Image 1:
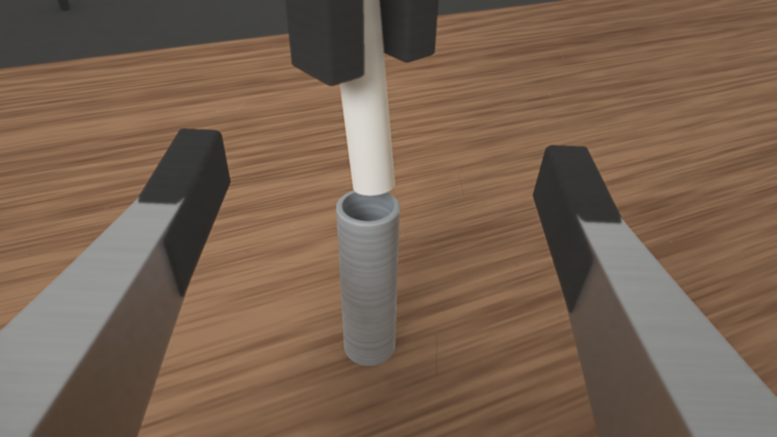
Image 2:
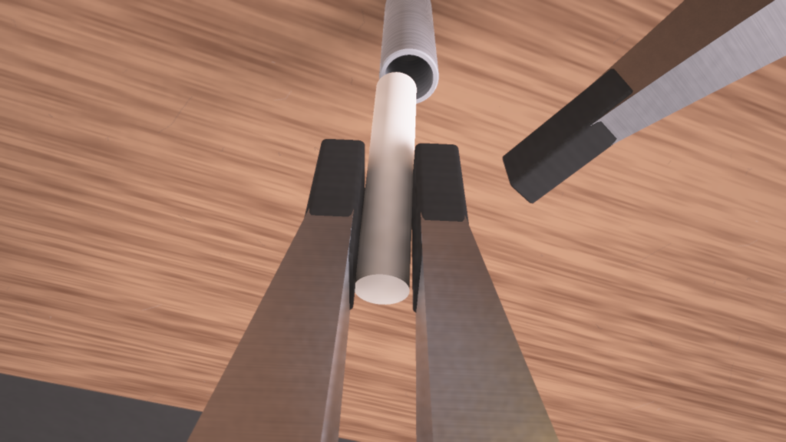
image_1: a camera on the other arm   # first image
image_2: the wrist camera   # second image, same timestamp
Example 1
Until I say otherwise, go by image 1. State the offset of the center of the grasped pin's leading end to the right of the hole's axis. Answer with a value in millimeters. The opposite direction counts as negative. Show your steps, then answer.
Tip at [374, 185], hole at [368, 205]
Gap along the axis ≈ 3.5 mm
Pushed straight in, it lands at [374, 197]
Its miss has a component of 6.2 px to the right
Scale that way ≈ 4.08 px/mm
Offset = 6.2 / 4.08 = 1.5 mm
Answer: 1.5

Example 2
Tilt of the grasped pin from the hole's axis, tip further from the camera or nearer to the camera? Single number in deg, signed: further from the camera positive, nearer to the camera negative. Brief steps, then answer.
If it were straight, the grasped pin would be seen about 56° from end-on
It's seen about 65° from end-on
Its back end leans 65 - 56 = 9° further from the camera, so its tip points nearer to the camera
Answer: -9

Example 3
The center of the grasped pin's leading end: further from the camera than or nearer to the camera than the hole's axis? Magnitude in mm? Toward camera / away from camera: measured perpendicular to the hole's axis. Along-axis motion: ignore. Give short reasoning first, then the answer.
Image 1: tip at [374, 185], hole at [368, 205]
Image 2: tip at [396, 89], hole at [408, 78]
Let g be the gap along the axis, d the offset away from image 1's camera, and s the offset to the right in image 1
s ≈ 1.5 mm
In image 1 it looks 4.7 mm out along the axis: 0.81 g + 0.59 d = 4.7
In image 2 it looks -3.2 mm across the axis (right is positive): -0.67 d - 0.74 s = -3.2
Solving: g = 3.5 mm, d = 3.1 mm
Answer: 3.1 mm further

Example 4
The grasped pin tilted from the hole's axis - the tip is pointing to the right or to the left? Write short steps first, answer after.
Tip at [374, 185]
20 mm back along its center line: [365, 105]
If it were straight, that would be at [373, 110]
The difference has a component of 8.4 px to the left
At about 4.49 px/mm, that's 8.4 / 4.49 = 1.9 mm
Its back end leans asin(1.9 / 20) = 5° that way, so its tip points to the right
Answer: Right
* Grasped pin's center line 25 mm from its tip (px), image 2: [391, 157]
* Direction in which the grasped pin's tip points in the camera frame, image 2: [0.05, -0.77, 0.64]
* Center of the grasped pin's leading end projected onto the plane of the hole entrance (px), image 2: [396, 83]
